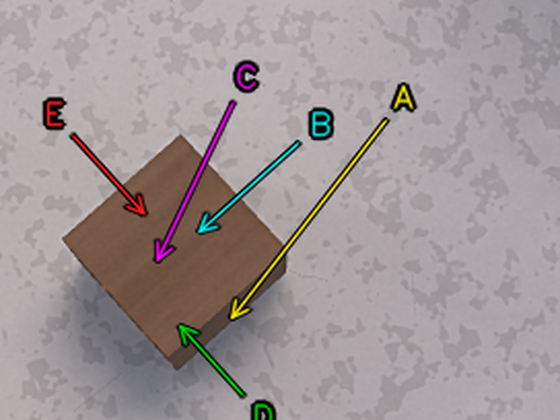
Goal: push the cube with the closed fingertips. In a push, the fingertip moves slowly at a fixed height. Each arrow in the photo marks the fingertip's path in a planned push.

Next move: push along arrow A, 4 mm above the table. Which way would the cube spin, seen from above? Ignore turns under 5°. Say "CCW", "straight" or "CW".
CW
